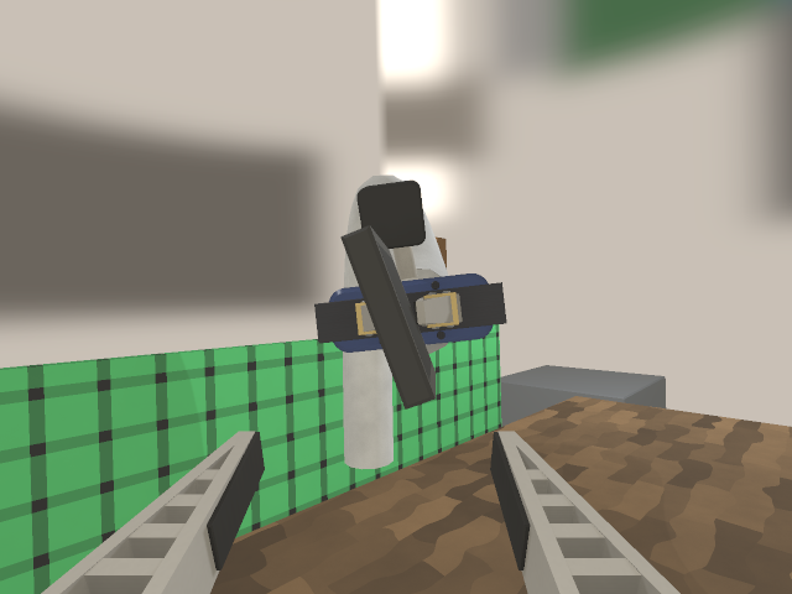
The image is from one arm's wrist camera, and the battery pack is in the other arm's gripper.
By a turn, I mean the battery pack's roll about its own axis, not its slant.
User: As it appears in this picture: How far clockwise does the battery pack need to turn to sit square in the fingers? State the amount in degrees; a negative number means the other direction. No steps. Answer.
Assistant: +14.4
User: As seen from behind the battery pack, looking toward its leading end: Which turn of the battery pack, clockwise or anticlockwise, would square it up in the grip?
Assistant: anticlockwise
